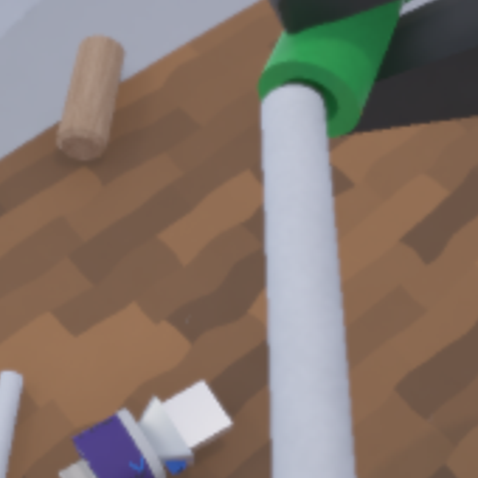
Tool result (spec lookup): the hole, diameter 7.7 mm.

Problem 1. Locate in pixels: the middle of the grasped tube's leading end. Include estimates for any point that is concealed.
(292, 108)
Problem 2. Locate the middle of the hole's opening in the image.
(308, 100)
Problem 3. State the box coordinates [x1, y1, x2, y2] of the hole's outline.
[278, 77, 338, 123]
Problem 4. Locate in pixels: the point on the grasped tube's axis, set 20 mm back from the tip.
(301, 243)
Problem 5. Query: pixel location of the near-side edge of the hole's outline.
(316, 81)
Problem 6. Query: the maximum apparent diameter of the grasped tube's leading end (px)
62
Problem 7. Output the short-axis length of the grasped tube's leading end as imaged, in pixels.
44
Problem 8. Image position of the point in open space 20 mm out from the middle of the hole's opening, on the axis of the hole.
(251, 227)
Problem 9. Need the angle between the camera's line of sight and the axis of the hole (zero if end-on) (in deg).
49
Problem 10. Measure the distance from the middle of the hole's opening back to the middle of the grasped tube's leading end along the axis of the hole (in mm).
3.3
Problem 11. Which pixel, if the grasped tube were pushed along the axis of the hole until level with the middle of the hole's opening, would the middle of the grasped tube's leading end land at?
(301, 89)
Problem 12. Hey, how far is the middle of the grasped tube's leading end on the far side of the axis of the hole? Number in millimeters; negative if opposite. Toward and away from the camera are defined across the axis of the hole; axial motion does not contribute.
-1.4
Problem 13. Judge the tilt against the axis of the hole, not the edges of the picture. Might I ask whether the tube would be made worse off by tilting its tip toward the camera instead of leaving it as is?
No
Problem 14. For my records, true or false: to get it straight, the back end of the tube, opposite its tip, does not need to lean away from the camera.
False
